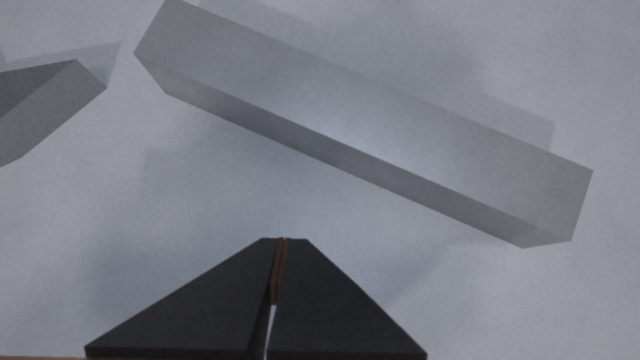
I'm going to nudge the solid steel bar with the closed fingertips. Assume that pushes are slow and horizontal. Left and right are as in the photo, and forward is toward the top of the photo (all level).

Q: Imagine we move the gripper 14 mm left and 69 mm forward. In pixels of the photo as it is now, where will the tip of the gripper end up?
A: (247, 46)

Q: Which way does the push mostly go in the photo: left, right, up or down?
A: up

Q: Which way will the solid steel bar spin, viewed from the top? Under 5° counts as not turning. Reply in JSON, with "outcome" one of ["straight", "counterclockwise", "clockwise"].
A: {"outcome": "clockwise"}
